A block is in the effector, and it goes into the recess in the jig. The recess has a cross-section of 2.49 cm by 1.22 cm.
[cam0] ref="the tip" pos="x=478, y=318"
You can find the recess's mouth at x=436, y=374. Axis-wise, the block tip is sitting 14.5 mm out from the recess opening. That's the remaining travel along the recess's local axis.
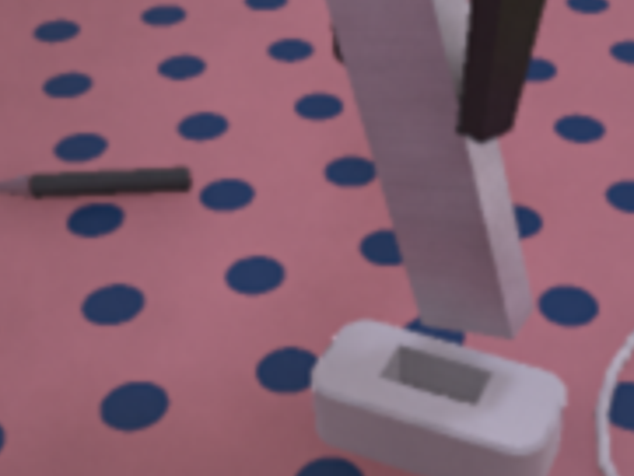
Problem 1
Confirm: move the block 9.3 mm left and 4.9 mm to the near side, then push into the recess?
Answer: Not yet. Tilt the block's back end 14° right and 5° to the near side, pivoting on its tip. Twist it 6° counterclockwise, as seen from its back end. Then make that move, and guide it straight in.
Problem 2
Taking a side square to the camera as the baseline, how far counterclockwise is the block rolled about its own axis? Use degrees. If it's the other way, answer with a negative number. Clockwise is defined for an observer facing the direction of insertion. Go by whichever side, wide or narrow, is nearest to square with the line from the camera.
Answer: -36
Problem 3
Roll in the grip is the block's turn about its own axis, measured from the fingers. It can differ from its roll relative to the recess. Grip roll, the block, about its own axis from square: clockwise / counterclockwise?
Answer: counterclockwise
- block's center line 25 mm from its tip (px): x=455, y=230
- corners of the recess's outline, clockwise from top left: x=398, y=344, x=493, y=372, x=476, y=406, x=378, y=377
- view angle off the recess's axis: 44°
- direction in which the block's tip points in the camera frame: [0.22, 0.76, 0.61]
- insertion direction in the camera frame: [-0.02, 0.71, 0.70]
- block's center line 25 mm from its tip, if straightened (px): x=483, y=234
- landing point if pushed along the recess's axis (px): x=475, y=361
